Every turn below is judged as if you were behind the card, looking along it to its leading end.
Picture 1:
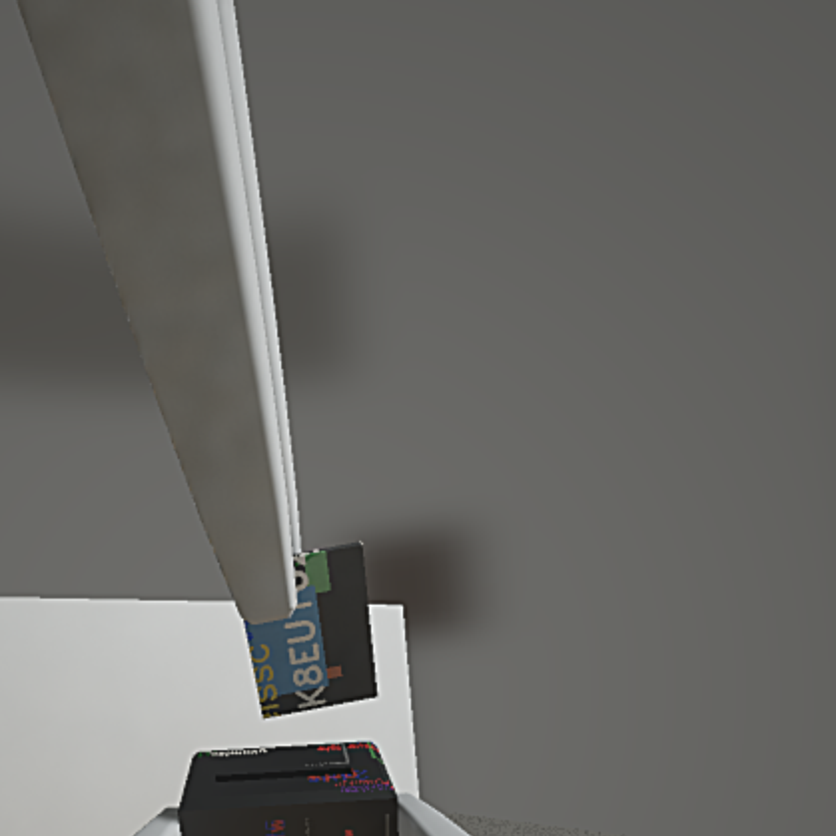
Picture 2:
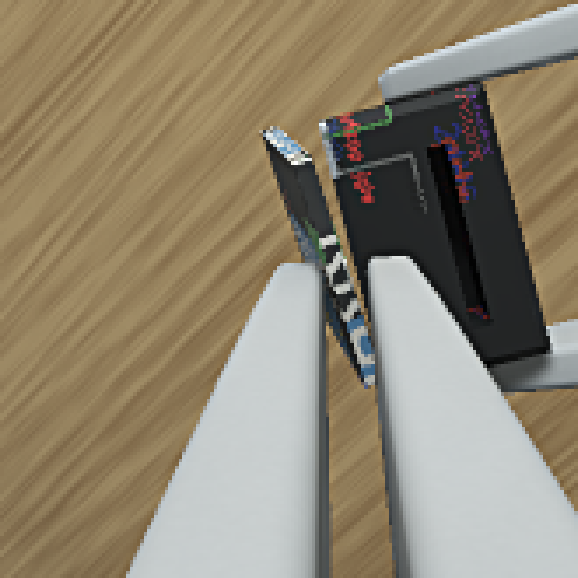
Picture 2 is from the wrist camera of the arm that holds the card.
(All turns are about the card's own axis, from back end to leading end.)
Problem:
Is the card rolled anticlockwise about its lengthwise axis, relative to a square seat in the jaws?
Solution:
Yes

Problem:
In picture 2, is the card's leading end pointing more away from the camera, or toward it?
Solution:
Away

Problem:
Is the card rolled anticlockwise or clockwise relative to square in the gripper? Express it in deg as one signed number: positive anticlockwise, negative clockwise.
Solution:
14

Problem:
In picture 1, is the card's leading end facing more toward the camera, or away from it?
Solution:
Away
